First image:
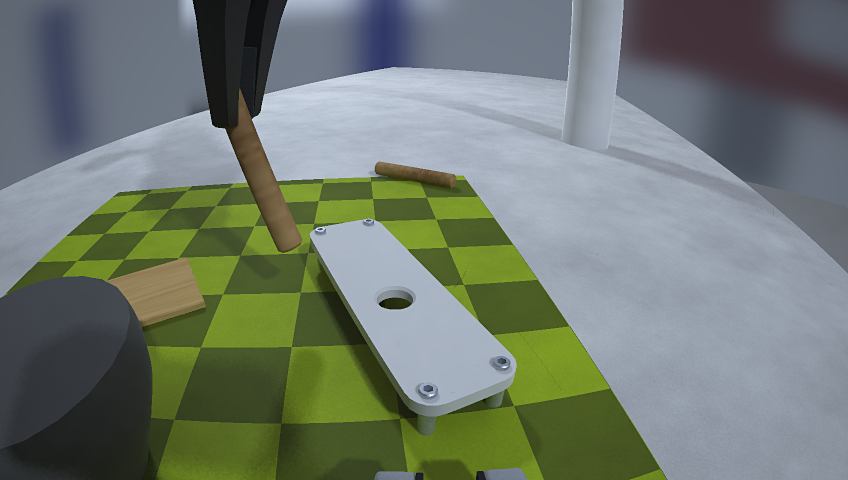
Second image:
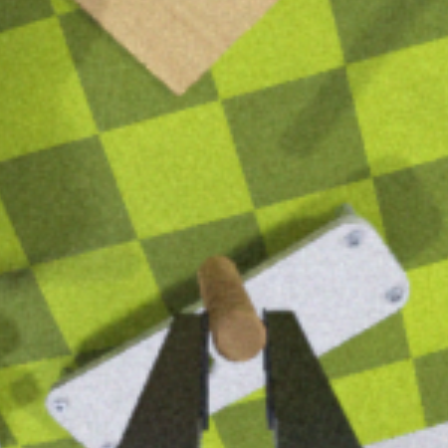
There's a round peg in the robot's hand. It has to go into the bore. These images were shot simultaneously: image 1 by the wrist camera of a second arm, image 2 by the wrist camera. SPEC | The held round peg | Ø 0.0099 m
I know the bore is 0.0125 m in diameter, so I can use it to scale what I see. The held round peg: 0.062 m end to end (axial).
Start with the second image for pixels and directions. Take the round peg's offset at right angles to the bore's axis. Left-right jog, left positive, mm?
6.3 mm

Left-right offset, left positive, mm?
-6.3 mm

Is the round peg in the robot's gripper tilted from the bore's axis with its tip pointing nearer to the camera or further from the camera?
further

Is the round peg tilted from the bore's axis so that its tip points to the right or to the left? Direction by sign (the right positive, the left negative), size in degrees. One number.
-3

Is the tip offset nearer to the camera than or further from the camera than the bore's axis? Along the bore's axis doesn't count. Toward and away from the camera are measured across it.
nearer
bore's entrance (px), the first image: x=394, y=297
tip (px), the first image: x=291, y=247
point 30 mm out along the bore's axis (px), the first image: x=394, y=216
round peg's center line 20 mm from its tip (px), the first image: x=268, y=197
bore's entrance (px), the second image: x=194, y=365
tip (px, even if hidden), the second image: x=216, y=273
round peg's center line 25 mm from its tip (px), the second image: x=224, y=294
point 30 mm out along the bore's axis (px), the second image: x=193, y=435
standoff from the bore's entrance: 11.7 mm
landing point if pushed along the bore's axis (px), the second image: x=216, y=250
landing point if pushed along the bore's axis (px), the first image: x=294, y=274

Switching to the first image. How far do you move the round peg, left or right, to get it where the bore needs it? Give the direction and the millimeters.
35.3 mm right

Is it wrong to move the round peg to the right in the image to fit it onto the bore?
No
